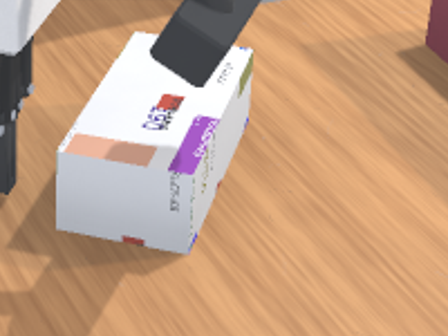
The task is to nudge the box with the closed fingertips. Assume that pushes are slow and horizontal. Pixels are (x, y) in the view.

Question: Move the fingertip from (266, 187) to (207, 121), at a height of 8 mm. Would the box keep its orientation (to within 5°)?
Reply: No
